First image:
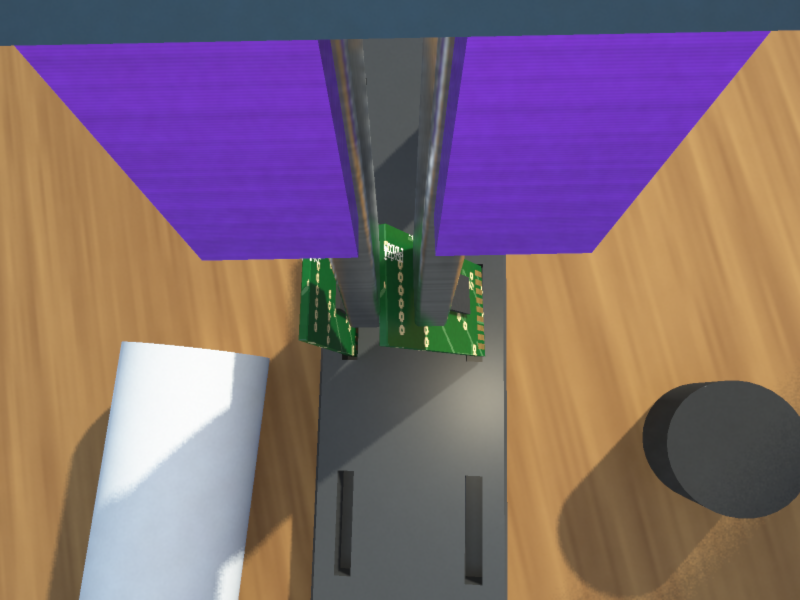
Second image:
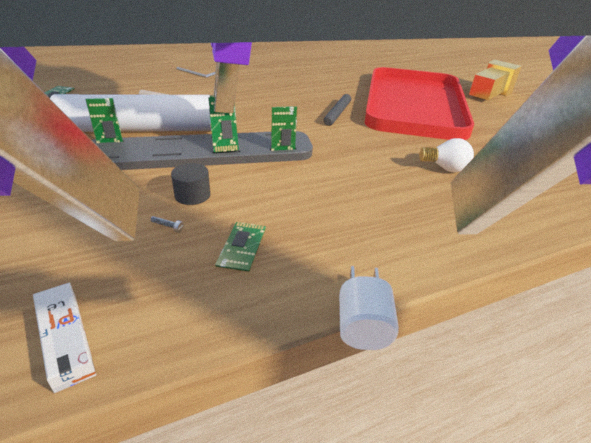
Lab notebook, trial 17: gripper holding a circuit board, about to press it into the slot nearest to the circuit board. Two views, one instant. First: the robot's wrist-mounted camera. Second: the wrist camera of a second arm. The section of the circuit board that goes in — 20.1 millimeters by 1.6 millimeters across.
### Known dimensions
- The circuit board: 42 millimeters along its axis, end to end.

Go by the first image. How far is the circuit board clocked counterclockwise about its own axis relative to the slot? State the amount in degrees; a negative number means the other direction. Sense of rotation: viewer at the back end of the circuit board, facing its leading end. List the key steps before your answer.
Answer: Across its leading end, its midline runs from [478, 266] to [482, 356]
Matched to the slot, that would run from [480, 266] to [480, 356]
So it's rolled about 3° counterclockwise
Answer: 3
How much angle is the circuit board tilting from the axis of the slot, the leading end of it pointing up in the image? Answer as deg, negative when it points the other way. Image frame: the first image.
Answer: 1
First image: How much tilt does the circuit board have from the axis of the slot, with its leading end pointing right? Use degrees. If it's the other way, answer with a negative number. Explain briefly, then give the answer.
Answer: Leading end at [480, 311]
30 mm back along its center line: [417, 293]
If it were straight, that would be at [478, 286]
The difference has a component of 61.7 px left
At about 5.67 px/mm, that's 61.7 / 5.67 = 10.9 mm
Its back end leans asin(10.9 / 30) = 21° that way, so its leading end points right
Answer: 21
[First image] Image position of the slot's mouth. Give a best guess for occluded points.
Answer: [474, 312]
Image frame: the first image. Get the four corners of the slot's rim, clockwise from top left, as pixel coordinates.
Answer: [466, 264], [482, 263], [482, 361], [465, 361]
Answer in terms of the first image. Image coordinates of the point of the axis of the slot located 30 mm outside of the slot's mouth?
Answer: [470, 288]
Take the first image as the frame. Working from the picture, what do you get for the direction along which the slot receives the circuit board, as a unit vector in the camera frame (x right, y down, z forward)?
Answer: [0.14, 0.15, 0.98]
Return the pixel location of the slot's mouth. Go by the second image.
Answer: [226, 151]
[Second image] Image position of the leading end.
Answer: [226, 151]
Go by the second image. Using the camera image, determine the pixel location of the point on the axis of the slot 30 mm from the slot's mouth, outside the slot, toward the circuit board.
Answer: [224, 116]
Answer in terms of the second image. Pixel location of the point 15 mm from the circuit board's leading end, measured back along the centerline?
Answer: [224, 132]
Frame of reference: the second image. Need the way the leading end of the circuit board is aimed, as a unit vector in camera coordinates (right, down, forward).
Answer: [0.05, 0.96, 0.28]
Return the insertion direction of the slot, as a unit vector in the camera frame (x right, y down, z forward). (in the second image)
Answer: [-0.04, 0.80, 0.60]
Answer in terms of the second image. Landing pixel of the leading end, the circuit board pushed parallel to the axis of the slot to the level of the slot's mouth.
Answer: [226, 152]
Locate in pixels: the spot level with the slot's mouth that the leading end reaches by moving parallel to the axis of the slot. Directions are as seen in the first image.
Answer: [480, 312]
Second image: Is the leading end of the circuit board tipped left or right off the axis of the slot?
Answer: right
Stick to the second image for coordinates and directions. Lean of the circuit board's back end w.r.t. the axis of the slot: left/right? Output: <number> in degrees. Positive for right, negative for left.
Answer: -2
